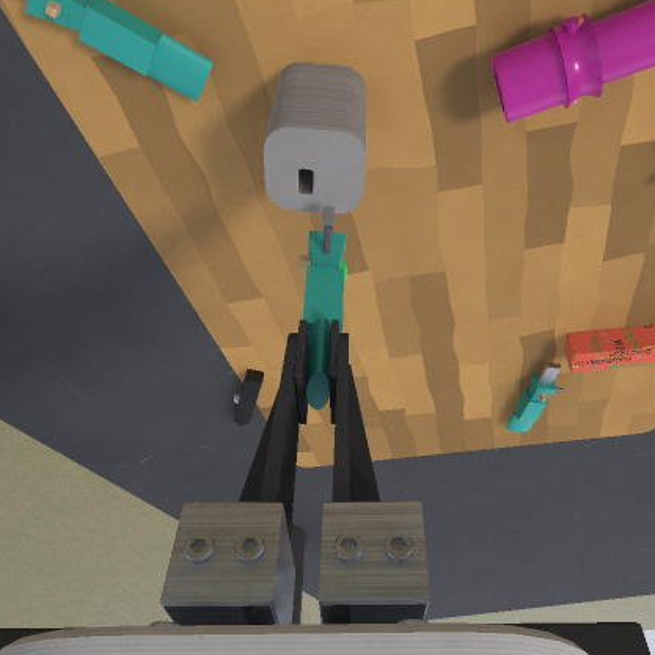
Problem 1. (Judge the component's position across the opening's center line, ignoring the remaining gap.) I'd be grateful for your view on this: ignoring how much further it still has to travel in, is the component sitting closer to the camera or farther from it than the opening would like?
farther
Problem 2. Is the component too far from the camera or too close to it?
Too far from the camera, by 7.2 mm.
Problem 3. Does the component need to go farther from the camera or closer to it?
Closer to the camera, by 7.2 mm.
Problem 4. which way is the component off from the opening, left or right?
right
